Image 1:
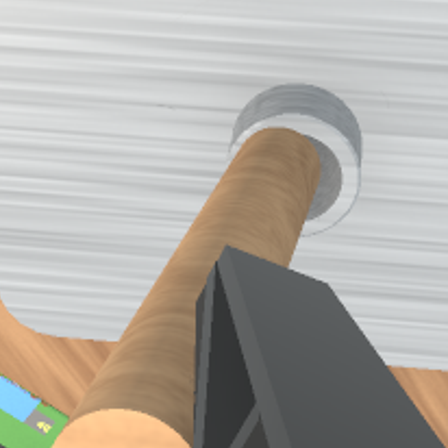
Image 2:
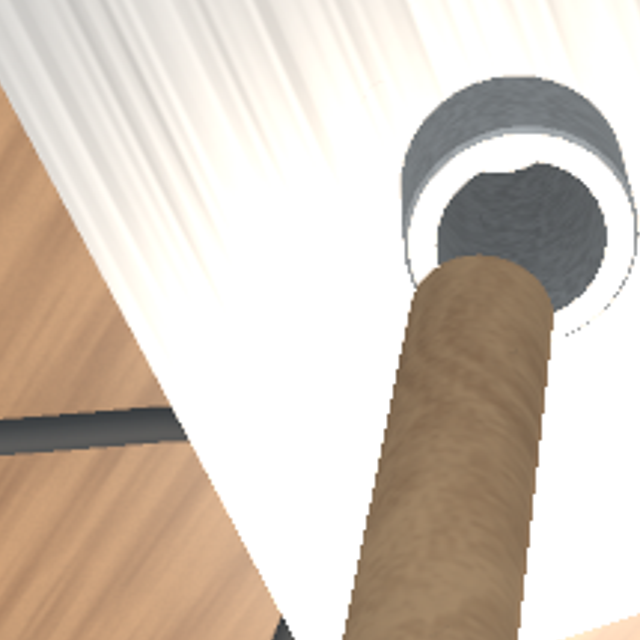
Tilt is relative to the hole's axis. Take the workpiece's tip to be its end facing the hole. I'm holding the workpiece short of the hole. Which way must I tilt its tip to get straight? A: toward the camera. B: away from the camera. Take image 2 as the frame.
B
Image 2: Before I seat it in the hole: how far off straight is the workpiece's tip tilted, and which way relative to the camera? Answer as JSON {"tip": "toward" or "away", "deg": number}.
{"tip": "toward", "deg": 7}
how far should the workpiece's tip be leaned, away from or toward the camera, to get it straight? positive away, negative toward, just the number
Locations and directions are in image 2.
+7°
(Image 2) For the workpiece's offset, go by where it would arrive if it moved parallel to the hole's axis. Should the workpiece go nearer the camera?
Yes
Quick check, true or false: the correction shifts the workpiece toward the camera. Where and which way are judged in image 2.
True
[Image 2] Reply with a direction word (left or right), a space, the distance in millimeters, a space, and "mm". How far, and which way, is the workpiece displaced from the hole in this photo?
left 3.5 mm
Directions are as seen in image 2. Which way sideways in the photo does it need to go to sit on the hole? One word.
right
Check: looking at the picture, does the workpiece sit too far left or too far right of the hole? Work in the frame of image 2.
Too far left
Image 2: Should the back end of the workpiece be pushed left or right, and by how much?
Right, 9°
